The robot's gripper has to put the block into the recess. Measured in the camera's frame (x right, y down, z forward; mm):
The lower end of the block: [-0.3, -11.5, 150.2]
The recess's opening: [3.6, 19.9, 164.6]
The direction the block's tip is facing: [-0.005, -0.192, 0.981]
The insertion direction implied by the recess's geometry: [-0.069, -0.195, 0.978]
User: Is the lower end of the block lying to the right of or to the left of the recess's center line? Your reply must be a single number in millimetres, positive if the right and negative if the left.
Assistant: -4.5

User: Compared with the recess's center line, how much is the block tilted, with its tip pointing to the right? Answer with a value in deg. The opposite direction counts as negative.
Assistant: 4

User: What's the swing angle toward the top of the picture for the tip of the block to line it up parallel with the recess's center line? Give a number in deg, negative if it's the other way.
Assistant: 0

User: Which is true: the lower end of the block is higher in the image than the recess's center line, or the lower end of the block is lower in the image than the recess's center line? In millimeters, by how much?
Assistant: Higher, 33.6 mm
